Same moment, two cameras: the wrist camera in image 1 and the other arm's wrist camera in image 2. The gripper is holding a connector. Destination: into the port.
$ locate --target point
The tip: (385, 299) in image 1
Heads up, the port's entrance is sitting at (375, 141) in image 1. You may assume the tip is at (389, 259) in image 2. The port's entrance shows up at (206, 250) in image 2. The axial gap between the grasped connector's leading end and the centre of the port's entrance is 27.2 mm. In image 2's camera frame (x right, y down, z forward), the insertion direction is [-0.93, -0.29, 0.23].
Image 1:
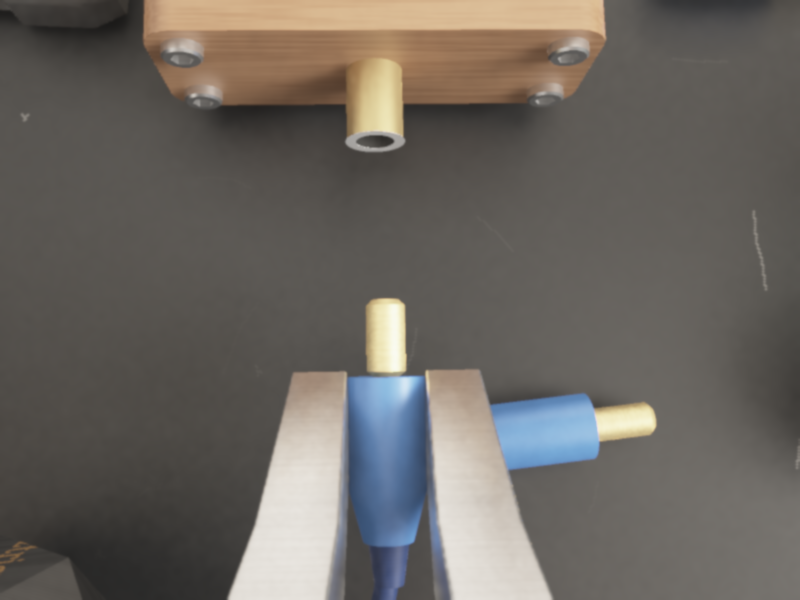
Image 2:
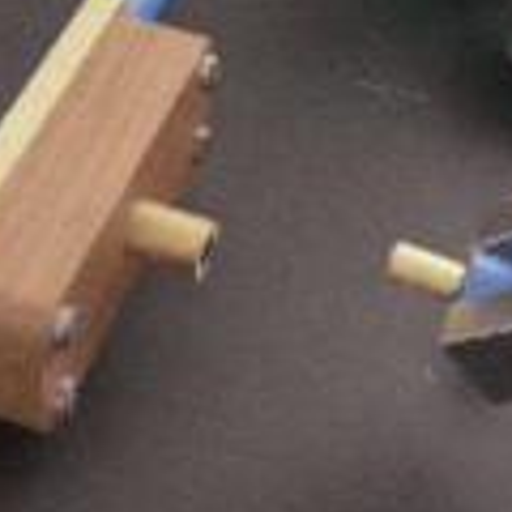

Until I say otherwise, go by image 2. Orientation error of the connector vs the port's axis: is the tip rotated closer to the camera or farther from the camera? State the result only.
closer
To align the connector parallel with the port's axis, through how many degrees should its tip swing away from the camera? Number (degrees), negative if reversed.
3
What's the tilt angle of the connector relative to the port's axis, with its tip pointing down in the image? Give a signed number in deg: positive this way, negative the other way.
-4
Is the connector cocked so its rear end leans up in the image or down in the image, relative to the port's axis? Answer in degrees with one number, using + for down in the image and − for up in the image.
4
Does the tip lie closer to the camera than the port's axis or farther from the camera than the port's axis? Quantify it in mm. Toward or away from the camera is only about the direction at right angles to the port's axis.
closer, 6.3 mm
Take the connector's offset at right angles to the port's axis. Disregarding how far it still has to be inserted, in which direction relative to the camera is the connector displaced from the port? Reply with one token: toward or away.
toward
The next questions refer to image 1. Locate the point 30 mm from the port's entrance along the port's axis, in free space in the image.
(379, 327)
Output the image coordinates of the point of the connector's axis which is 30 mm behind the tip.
(388, 512)
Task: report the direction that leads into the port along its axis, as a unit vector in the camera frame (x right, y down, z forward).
[-0.03, -0.99, 0.16]
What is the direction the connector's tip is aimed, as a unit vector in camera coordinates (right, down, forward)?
[-0.02, -1.00, 0.07]
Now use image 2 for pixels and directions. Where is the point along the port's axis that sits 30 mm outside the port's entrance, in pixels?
(396, 309)
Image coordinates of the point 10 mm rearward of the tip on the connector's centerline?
(455, 284)
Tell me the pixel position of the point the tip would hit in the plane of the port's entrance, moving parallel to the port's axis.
(212, 205)
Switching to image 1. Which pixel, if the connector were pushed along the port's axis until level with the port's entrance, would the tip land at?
(381, 119)
